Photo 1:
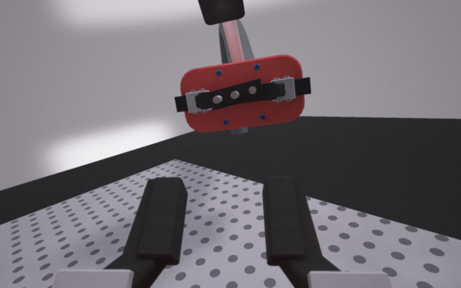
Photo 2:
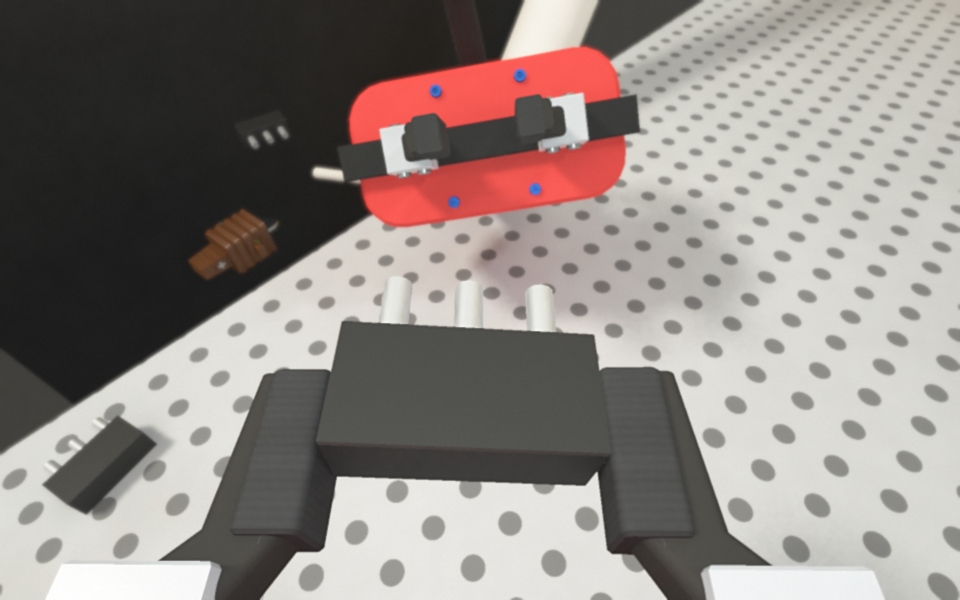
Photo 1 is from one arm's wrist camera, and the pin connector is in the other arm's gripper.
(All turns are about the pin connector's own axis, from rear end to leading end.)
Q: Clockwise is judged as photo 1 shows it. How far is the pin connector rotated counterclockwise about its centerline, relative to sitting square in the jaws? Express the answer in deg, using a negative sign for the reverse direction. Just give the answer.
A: +6.5
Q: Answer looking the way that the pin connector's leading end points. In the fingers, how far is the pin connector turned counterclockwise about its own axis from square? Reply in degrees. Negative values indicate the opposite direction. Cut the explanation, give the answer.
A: -6.5
